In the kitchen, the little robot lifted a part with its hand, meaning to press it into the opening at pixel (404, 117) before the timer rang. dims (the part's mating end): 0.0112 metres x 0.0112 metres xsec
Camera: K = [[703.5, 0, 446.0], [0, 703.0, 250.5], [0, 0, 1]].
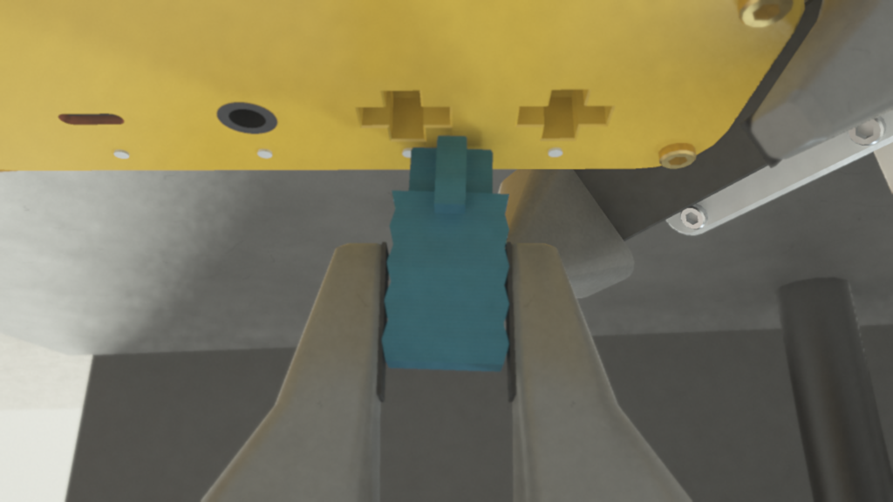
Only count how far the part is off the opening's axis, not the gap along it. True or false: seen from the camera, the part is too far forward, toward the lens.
False
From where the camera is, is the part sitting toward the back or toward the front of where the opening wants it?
back
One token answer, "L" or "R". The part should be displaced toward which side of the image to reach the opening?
L
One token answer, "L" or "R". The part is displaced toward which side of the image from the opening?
R
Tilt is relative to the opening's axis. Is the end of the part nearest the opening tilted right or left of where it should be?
right
